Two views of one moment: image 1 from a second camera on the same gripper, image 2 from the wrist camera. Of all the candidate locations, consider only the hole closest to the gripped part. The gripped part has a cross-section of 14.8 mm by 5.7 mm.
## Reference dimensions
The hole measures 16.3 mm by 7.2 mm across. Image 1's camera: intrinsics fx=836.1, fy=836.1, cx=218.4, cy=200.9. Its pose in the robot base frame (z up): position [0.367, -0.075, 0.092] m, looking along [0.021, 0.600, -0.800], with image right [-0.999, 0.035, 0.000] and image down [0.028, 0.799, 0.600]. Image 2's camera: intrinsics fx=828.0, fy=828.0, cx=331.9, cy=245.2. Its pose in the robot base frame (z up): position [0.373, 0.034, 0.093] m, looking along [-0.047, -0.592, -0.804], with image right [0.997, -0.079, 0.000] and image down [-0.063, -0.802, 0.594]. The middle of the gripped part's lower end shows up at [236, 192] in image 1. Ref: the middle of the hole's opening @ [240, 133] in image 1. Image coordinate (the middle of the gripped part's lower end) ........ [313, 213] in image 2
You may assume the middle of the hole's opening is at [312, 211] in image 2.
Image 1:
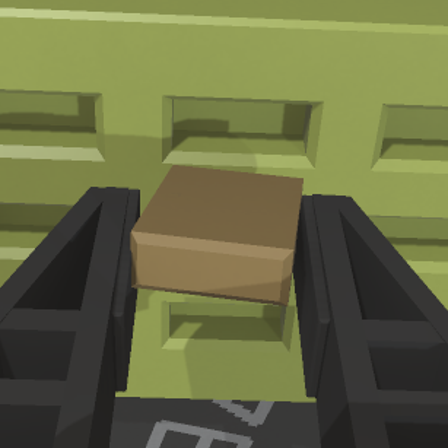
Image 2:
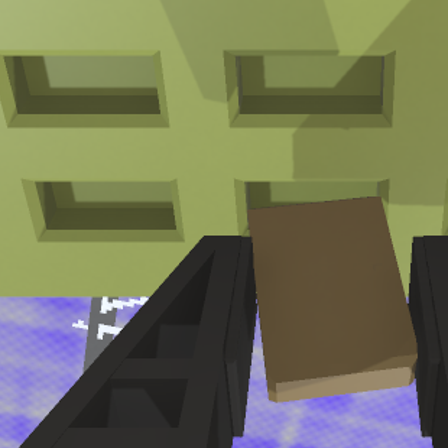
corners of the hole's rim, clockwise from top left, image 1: [171, 104], [313, 109], [306, 161], [171, 156]
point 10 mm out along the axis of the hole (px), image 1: [242, 182]
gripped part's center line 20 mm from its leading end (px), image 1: [211, 264]
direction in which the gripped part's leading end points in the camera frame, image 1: [0.14, -0.34, 0.93]
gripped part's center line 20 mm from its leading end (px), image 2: [341, 369]
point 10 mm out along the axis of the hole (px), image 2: [310, 261]
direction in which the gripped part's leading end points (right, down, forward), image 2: [-0.15, -0.79, 0.60]
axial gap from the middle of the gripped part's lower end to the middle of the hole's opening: 6 mm
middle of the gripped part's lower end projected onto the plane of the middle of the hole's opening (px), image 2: [314, 183]
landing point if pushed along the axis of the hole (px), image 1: [235, 161]

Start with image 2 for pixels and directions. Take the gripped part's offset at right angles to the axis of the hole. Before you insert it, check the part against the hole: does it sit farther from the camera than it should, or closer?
Closer

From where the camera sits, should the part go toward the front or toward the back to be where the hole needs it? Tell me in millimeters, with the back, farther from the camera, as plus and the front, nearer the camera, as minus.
+4 mm

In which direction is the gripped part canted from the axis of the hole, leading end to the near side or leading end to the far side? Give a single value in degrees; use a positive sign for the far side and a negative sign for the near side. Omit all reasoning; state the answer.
-16.1

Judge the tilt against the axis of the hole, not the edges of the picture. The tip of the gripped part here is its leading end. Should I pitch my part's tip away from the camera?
Yes.

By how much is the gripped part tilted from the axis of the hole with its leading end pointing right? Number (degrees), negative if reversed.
-9.3

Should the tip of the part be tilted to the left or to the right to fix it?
The tip should be tilted to the right.

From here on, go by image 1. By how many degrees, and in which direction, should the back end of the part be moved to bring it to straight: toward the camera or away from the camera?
17.1°, away from the camera

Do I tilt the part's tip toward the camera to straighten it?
Yes.

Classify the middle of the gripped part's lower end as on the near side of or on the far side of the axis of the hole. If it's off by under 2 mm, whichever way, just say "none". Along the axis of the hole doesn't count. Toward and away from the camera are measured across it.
far side

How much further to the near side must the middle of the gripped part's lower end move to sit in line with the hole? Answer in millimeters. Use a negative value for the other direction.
4
